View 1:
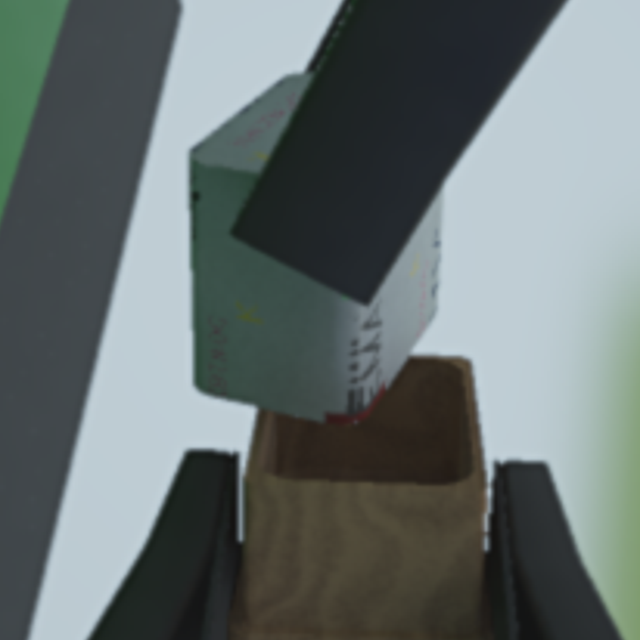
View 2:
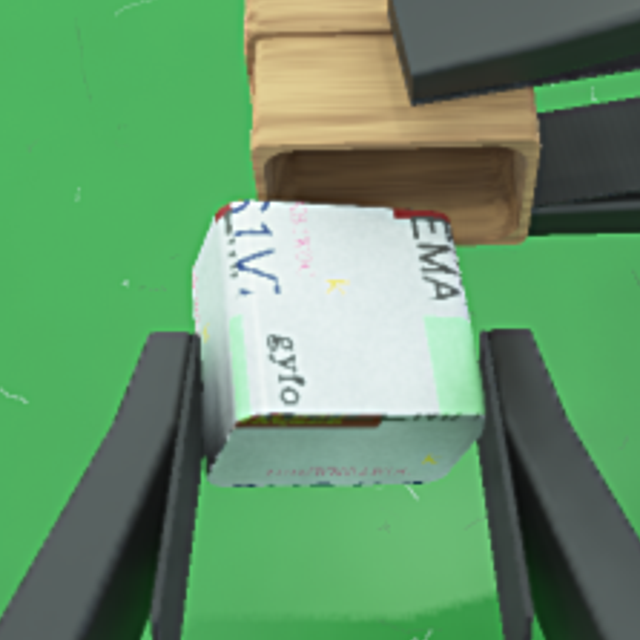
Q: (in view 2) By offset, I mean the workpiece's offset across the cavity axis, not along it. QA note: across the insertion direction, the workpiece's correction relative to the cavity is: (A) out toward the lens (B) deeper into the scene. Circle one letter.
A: A
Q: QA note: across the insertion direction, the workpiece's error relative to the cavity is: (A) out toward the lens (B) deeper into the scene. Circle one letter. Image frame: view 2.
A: B
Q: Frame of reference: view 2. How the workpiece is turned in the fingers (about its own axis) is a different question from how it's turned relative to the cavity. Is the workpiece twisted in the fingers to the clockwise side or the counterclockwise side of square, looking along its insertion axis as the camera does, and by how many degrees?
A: the clockwise side, 17 degrees
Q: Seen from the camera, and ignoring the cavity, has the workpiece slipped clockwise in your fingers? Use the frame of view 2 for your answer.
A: Yes
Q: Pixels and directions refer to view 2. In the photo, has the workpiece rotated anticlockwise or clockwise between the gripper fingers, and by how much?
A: It has rotated 17° clockwise between the fingers.
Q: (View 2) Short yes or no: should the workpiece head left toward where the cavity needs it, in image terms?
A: No
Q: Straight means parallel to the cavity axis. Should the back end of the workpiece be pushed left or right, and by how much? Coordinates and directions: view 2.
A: Left, 7°
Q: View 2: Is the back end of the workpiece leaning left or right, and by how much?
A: Right, 7°
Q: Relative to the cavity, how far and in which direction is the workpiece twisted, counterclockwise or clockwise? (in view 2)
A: It's twisted 19° clockwise.
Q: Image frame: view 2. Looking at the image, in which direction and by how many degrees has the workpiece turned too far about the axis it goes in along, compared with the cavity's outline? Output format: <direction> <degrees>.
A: clockwise 19
